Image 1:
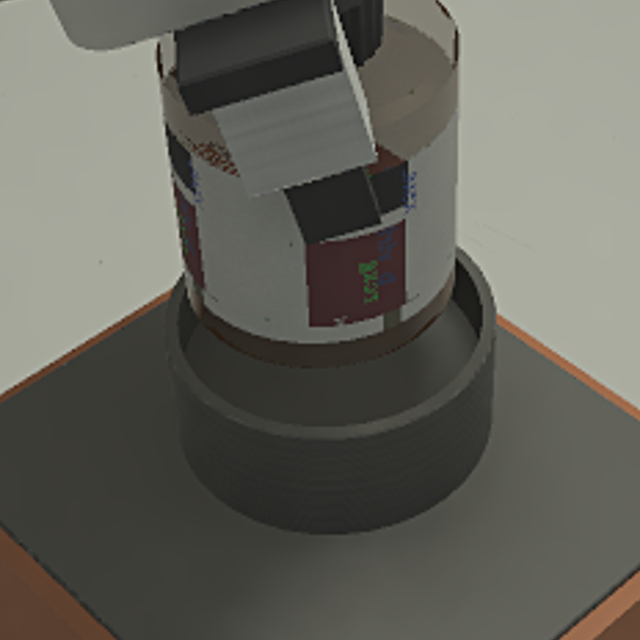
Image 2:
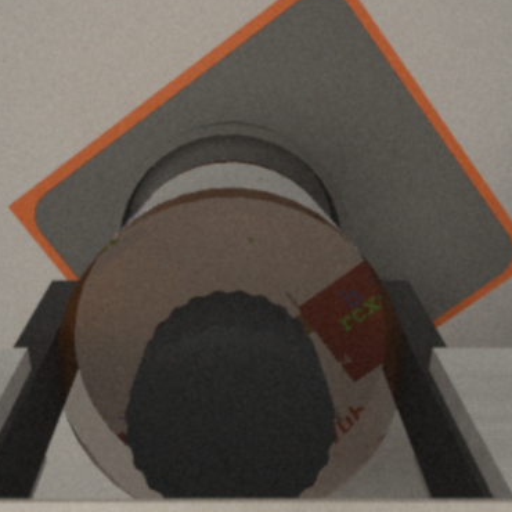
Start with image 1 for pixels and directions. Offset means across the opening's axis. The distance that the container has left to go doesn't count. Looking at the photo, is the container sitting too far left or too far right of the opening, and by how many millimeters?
Too far left, 1 mm
